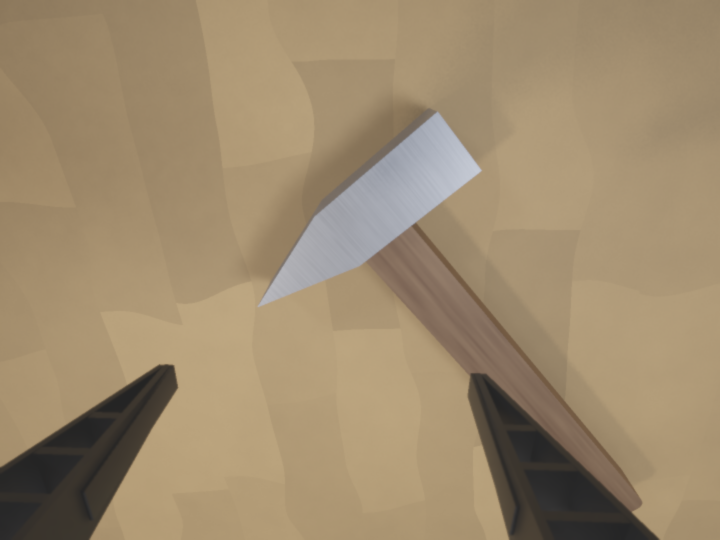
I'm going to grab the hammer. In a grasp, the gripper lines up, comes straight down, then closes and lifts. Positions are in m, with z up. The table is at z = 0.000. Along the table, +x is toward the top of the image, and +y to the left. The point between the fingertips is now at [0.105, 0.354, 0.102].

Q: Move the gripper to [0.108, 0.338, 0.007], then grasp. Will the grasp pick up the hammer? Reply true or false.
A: false
